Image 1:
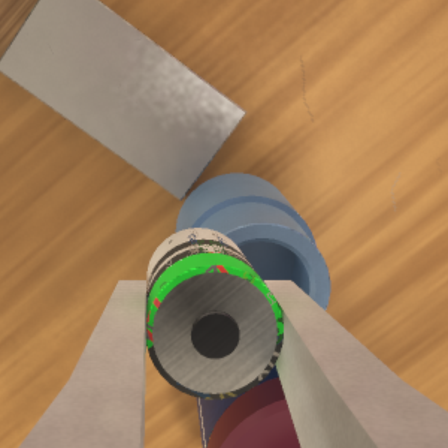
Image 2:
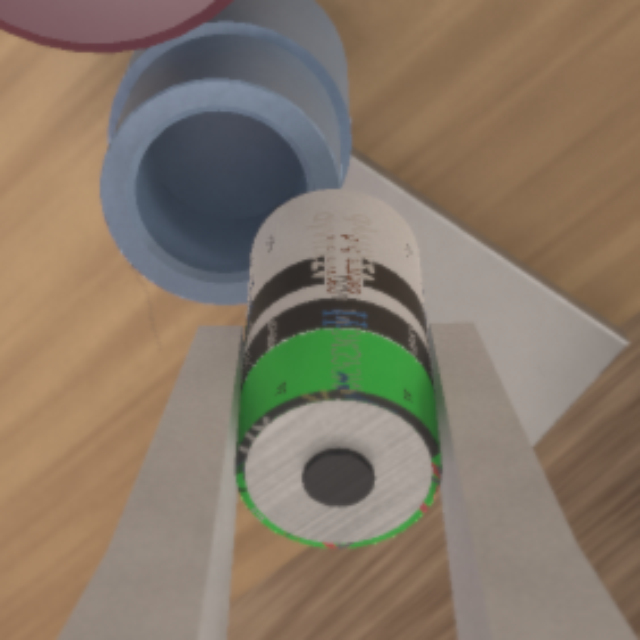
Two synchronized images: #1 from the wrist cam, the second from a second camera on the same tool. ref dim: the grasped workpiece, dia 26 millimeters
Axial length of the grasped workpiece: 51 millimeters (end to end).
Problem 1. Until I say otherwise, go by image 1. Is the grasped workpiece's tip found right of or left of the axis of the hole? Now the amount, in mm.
14.8 mm left

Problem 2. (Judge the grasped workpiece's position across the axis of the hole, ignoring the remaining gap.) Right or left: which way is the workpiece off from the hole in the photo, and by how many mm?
Left, 14.8 mm

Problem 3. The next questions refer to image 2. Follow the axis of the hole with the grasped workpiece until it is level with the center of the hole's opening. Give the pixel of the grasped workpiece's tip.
(334, 237)

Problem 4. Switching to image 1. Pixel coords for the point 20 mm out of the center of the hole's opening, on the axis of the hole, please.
(272, 319)

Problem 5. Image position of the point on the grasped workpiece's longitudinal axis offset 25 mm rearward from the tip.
(204, 301)

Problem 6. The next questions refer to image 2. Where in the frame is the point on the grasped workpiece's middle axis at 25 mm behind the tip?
(336, 357)

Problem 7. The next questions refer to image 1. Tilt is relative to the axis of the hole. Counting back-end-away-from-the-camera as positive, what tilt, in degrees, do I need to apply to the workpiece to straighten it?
7 degrees

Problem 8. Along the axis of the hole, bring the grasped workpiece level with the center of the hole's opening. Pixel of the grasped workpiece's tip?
(195, 266)

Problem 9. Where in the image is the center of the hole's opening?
(260, 291)

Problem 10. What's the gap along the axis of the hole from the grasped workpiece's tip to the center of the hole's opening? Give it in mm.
9.4 mm

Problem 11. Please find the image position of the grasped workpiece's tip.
(197, 277)

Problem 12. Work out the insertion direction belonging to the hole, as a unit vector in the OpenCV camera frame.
[0.00, -0.26, 0.97]

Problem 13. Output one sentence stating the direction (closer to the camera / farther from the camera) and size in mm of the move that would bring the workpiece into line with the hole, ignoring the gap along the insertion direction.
Move it 12.2 mm farther from the camera.

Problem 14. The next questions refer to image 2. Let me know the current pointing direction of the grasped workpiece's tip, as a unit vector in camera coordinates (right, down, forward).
[0.00, -0.60, 0.80]

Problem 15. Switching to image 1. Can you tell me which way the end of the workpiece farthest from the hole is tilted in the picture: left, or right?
Right

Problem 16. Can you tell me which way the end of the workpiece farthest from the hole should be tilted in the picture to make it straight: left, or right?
Left

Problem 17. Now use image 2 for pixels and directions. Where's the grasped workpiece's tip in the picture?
(335, 262)

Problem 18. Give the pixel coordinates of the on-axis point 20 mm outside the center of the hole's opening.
(212, 250)

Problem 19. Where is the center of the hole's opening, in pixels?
(221, 197)

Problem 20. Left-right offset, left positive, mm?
-18.4 mm

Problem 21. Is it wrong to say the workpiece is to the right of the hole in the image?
No
